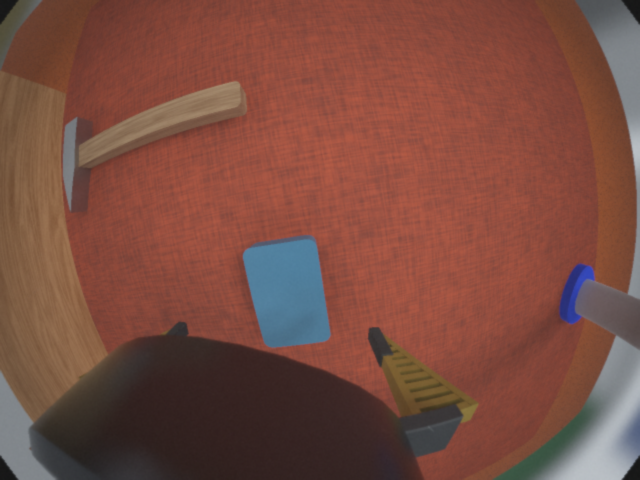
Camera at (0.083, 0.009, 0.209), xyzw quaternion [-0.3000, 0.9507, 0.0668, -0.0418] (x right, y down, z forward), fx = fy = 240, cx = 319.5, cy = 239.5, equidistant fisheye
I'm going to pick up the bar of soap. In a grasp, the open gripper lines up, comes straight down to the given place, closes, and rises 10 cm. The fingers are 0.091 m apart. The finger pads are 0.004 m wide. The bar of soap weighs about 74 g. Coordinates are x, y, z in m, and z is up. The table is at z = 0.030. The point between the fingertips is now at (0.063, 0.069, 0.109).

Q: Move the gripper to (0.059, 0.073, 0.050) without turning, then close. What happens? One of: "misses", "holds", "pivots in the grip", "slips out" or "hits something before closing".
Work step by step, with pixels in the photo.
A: Open fingertips: (225, 296) and (349, 297)
Their height above the table: 0.020 m
Way in: clear.
The fingers overlap it by 0.003 m from their tips.
Width at the pads: 0.051 m
Once gripped, the pads press on it about 10° from head-on.
Weight: about 74 g
Center of mass: (289, 292), 0.001 m horizontally from the middle of where it's gripped
The pads can hold that.
Answer: holds

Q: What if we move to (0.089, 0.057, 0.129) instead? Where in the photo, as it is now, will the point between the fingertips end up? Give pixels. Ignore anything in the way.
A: (225, 302)

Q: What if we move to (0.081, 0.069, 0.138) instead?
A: (220, 348)
